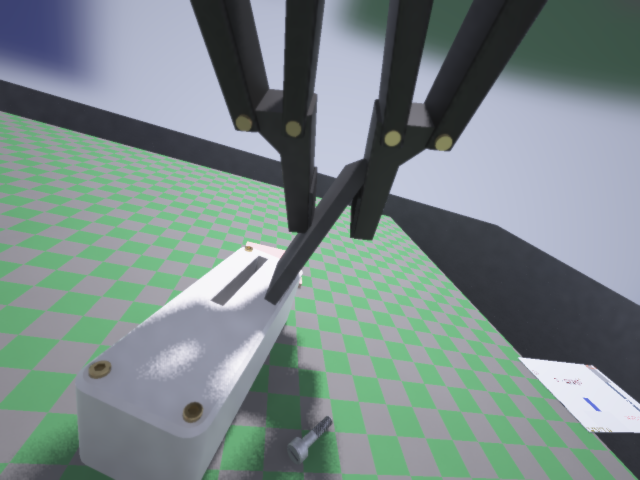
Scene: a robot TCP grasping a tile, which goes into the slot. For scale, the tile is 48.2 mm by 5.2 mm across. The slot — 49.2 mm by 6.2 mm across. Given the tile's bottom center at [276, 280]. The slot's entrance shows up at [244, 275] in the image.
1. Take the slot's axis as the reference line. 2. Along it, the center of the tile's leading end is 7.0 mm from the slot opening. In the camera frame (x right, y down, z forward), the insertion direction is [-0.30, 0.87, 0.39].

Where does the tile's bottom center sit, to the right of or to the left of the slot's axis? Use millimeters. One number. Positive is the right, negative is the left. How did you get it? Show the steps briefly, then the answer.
Bottom at [276, 280], slot at [244, 275]
Gap along the axis ≈ 7.0 mm
Pushed straight in, it lands at [272, 292]
Its miss has a component of 31.9 px to the right
Scale that way ≈ 2.07 px/mm
Offset = 31.9 / 2.07 = 15.4 mm
Answer: 15.4
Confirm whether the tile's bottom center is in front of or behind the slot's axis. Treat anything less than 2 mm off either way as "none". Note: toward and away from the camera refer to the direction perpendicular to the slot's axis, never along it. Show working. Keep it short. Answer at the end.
Bottom at [276, 280], slot at [244, 275]
Gap along the axis ≈ 7.0 mm
Pushed straight in, it lands at [272, 292]
Its miss has a component of 9.6 px toward the viewer
Scale that way ≈ 1.19 px/mm
Offset = 9.6 / 1.19 = 8.1 mm
Answer: In front
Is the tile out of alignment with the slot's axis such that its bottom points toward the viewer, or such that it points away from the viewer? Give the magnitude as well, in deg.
10° toward
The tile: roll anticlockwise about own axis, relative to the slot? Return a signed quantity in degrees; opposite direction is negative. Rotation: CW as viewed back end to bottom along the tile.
10
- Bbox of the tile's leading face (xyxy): [263, 262, 284, 305]
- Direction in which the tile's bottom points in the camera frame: [-0.58, 0.80, 0.15]
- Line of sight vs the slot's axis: 56°
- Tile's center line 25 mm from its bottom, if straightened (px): [289, 233]
